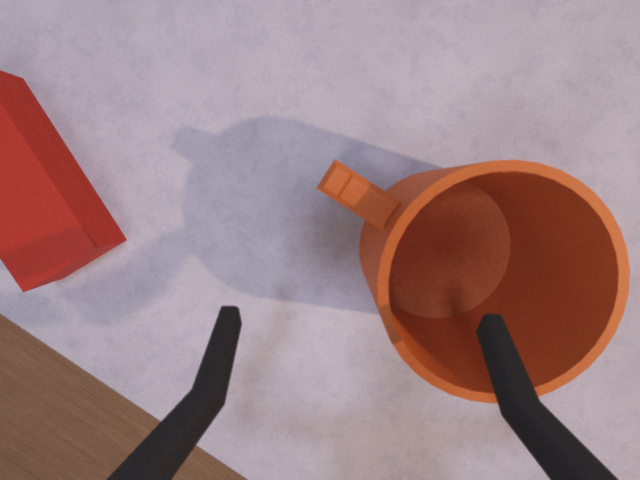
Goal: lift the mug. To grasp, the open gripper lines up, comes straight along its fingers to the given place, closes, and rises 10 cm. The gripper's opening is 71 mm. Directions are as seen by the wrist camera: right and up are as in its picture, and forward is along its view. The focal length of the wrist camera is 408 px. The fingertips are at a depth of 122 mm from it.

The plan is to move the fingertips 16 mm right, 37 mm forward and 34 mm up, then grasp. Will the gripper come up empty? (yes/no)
no
